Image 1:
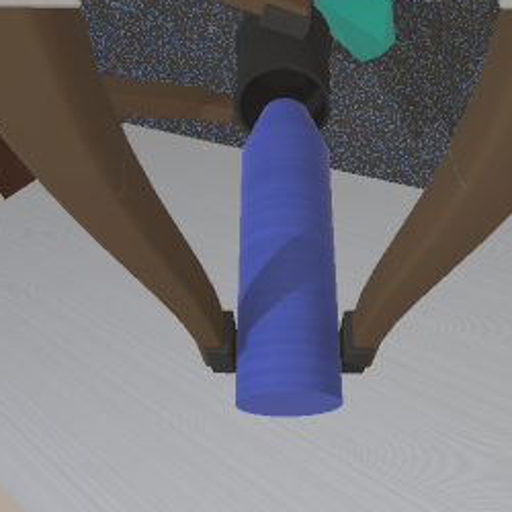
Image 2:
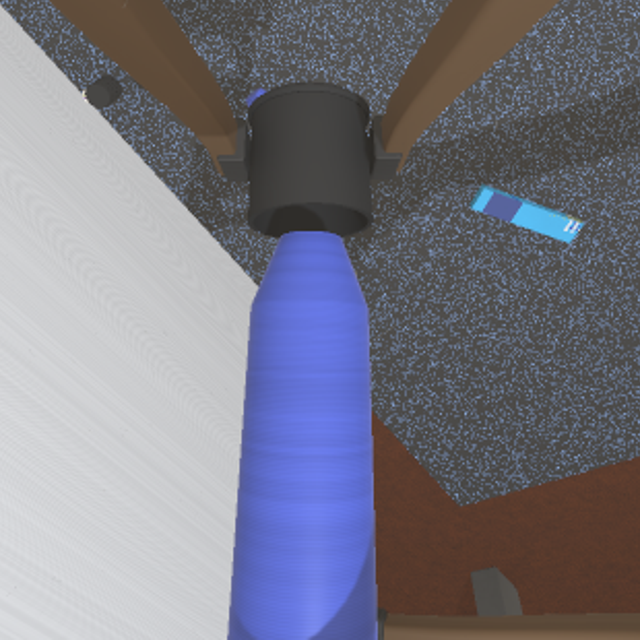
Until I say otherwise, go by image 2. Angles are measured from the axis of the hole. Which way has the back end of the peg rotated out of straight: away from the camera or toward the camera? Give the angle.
Away from the camera, 2°
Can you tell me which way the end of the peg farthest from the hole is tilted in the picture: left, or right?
Left
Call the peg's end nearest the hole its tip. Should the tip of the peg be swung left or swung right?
It should be swung left.
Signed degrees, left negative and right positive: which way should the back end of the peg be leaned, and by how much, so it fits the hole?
+2°
